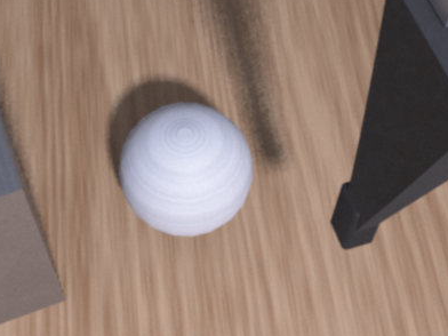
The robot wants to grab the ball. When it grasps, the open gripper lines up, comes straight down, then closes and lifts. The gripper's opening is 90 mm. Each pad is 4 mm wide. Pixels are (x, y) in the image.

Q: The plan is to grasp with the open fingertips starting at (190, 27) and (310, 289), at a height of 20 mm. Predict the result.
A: It slips out as the fingers close.
